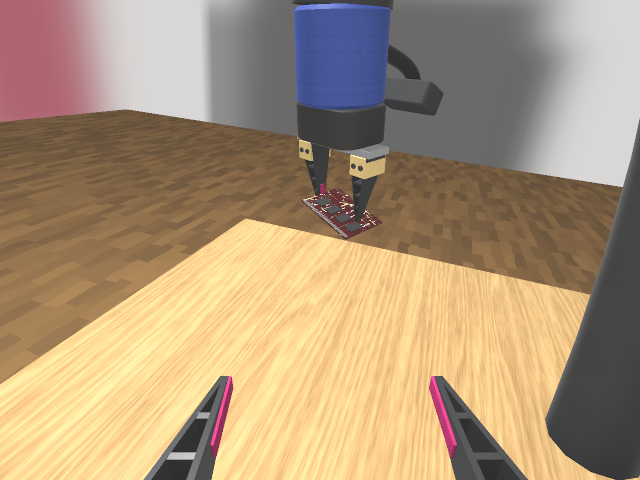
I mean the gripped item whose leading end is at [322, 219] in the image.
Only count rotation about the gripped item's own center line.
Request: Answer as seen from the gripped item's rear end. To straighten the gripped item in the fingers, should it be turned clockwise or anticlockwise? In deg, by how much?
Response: Clockwise, 16°
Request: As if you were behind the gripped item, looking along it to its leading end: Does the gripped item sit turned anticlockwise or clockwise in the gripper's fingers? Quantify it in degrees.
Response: Anticlockwise, 16°
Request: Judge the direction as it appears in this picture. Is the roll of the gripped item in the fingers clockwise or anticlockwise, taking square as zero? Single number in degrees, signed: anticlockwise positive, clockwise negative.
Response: -16
